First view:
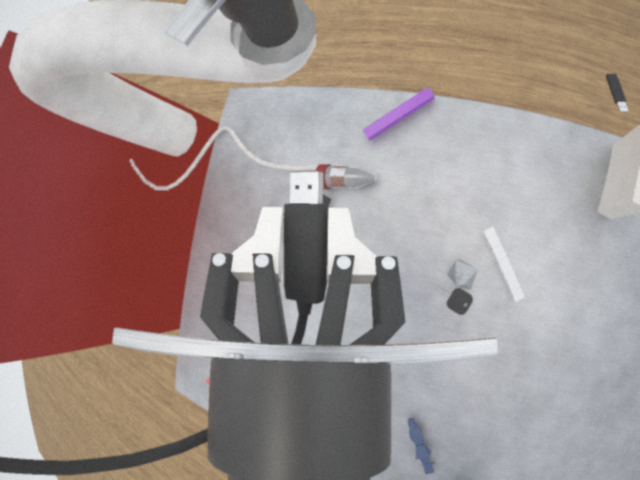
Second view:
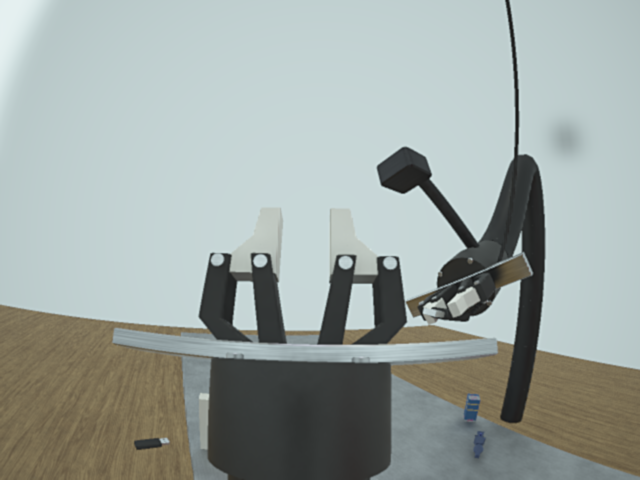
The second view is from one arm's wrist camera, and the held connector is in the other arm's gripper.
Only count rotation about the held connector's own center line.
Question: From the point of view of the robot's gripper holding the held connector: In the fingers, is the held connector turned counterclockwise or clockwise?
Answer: Counterclockwise
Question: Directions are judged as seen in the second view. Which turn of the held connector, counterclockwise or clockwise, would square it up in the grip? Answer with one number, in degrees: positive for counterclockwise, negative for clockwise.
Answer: +26
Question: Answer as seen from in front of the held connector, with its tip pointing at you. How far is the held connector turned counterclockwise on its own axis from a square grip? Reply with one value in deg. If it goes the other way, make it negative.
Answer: -26
